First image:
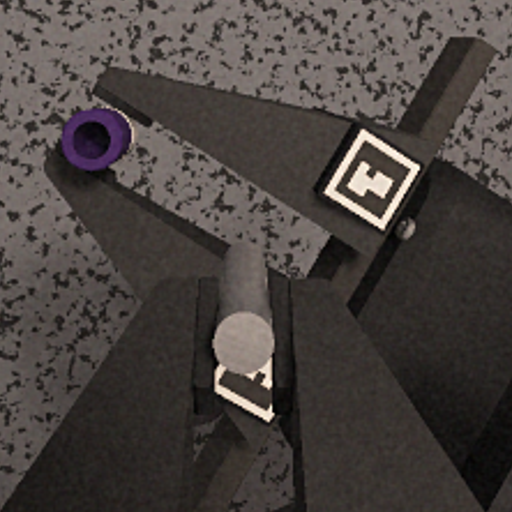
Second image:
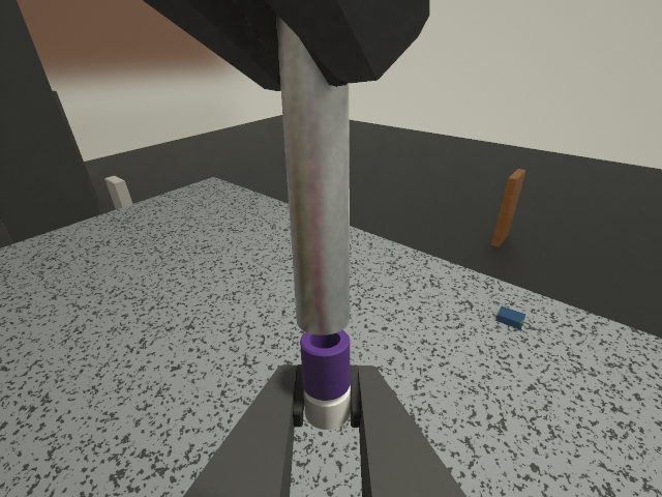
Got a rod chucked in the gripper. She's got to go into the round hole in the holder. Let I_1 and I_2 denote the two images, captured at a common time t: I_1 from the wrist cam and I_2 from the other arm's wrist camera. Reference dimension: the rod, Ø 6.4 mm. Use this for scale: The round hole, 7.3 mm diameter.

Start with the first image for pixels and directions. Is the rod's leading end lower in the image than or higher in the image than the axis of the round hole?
lower

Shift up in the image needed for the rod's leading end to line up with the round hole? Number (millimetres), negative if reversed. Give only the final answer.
17
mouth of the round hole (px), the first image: (91, 140)
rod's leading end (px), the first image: (244, 261)
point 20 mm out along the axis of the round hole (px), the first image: (68, 147)
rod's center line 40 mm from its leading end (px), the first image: (243, 341)
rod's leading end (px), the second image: (323, 319)
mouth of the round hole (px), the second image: (324, 338)
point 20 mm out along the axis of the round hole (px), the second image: (322, 261)
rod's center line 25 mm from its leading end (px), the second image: (315, 93)
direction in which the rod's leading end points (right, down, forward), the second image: [0.02, 0.93, 0.37]
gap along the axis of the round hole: 27 mm
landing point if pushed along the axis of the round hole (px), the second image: (329, 476)
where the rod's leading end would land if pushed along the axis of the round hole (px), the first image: (244, 231)
